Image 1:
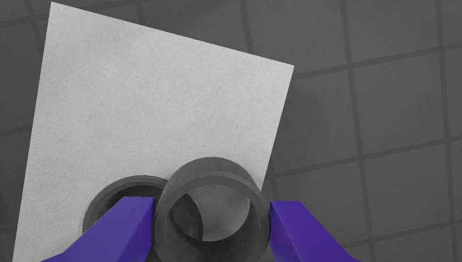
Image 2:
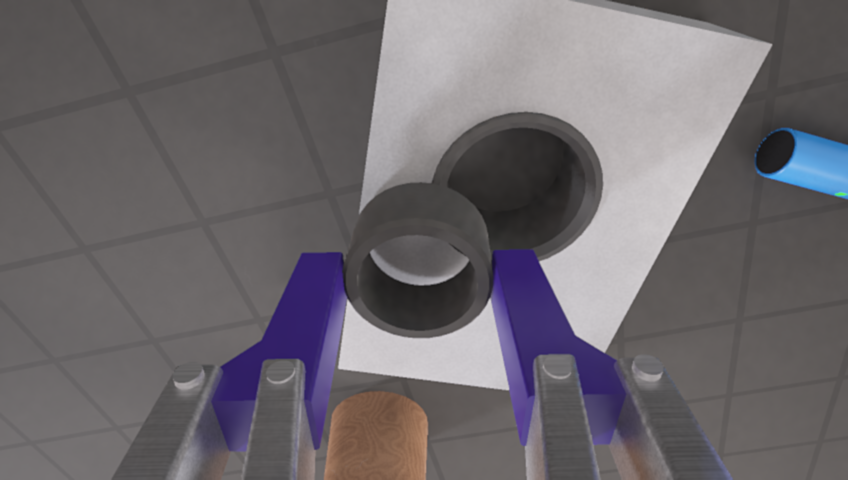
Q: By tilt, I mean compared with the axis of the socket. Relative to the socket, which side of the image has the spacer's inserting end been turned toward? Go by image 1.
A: Left

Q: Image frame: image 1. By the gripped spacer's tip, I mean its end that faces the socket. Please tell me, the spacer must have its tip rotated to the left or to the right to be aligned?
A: To the right.

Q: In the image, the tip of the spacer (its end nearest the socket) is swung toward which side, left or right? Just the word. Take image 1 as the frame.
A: left

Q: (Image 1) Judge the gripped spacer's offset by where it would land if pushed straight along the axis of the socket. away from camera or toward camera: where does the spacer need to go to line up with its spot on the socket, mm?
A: away from camera, 17.9 mm

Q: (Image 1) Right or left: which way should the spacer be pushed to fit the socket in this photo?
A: It should be pushed to the left.

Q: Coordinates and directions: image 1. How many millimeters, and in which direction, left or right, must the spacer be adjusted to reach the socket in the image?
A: 20.5 mm, left

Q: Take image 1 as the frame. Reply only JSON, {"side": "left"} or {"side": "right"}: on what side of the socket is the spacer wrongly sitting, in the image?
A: {"side": "right"}
